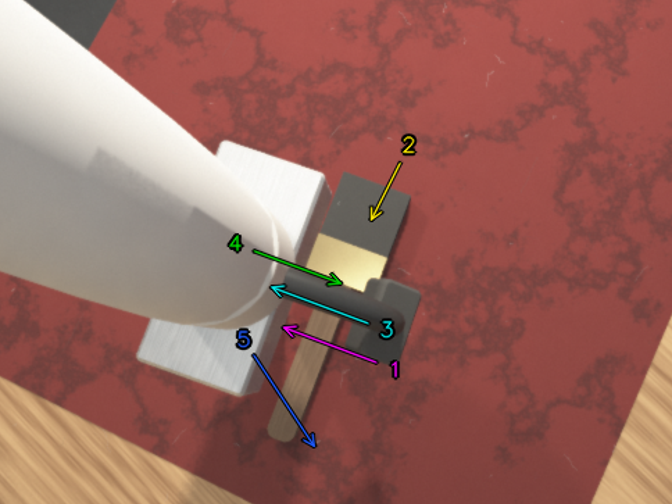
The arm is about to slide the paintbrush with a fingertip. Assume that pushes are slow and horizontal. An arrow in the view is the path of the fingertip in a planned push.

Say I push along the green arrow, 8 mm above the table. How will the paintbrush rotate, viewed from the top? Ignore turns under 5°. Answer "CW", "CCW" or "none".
none
